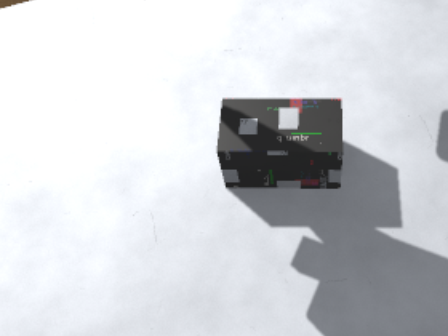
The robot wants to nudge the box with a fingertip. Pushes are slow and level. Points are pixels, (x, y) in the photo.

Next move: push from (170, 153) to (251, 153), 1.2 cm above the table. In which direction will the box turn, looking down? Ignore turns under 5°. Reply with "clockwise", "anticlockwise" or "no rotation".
no rotation
